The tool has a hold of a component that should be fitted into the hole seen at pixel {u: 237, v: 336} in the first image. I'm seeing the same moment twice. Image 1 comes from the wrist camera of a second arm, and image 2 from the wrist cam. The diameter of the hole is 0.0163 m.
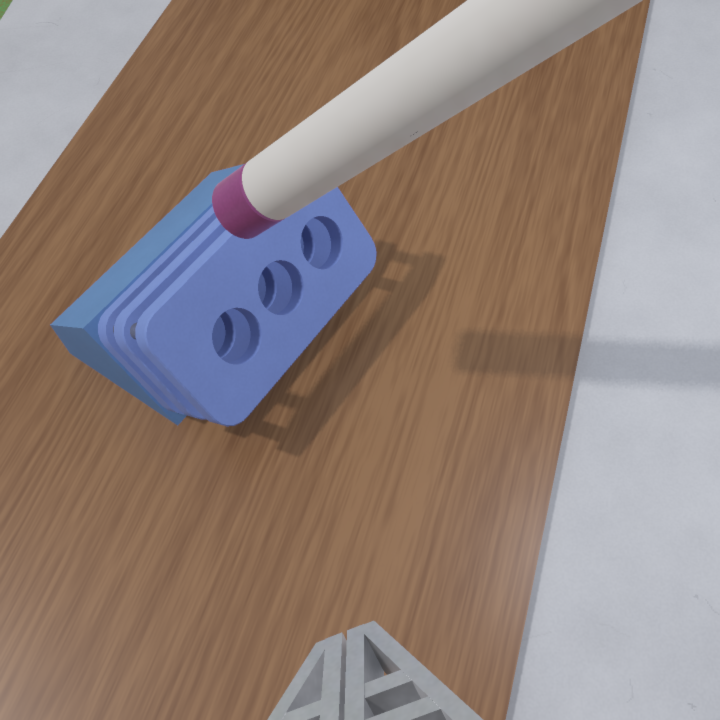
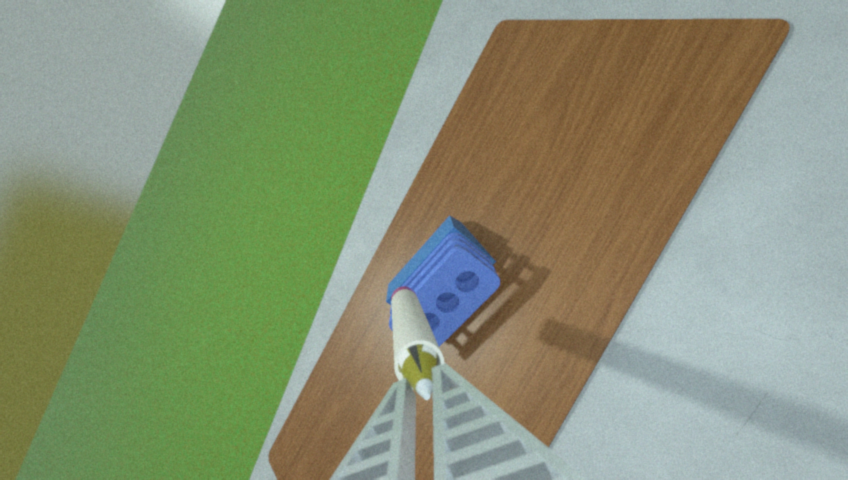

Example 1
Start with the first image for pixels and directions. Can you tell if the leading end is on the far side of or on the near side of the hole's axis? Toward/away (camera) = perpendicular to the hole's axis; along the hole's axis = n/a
Near side
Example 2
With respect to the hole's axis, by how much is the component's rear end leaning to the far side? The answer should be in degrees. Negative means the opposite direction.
7
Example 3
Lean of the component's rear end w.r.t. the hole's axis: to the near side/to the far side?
Far side
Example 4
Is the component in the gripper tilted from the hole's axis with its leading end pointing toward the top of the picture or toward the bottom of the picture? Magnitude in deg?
18° down
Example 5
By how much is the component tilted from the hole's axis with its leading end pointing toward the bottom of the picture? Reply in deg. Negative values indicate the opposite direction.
18
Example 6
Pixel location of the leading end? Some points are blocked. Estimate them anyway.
[236, 210]
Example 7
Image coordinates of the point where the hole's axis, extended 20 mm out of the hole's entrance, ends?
[275, 339]
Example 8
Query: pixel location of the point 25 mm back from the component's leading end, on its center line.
[299, 168]
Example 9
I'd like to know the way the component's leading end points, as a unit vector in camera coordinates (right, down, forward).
[-0.68, 0.25, 0.69]
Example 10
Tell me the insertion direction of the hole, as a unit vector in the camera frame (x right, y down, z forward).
[-0.63, -0.07, 0.78]
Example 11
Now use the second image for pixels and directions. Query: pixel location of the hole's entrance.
[428, 322]
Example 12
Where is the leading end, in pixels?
[404, 298]
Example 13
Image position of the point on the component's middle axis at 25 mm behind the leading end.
[405, 306]
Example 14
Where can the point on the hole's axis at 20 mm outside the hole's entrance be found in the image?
[429, 339]
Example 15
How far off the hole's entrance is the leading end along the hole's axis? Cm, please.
2.10 cm
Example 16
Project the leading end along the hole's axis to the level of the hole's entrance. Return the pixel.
[404, 283]
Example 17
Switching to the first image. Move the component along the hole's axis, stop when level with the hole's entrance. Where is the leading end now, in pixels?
[197, 216]
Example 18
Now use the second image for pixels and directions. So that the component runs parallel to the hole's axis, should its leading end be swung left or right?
Right
